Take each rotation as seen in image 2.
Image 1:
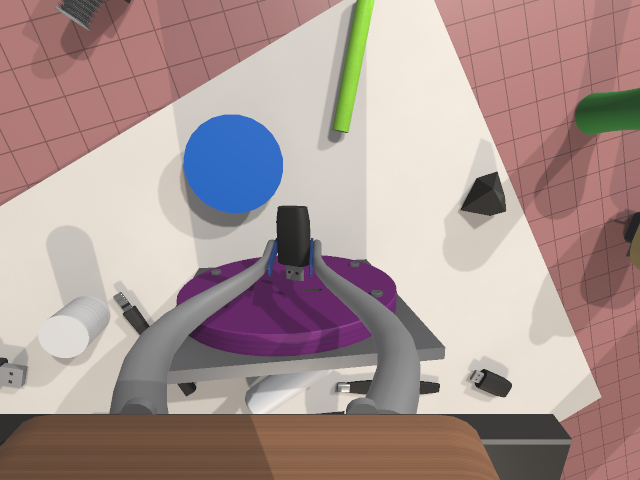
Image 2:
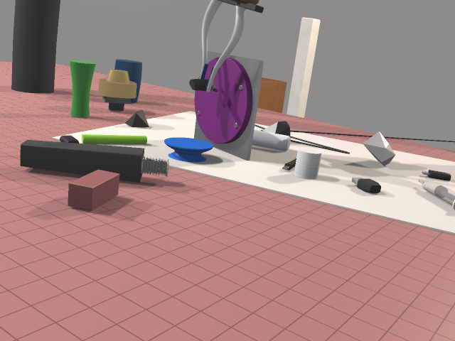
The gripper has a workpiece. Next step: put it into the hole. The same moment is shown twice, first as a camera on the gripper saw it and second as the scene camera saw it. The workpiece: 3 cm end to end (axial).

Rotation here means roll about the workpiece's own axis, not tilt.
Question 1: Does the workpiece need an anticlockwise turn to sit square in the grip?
yes
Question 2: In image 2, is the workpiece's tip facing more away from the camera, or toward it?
away
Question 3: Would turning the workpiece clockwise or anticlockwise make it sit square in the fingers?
anticlockwise
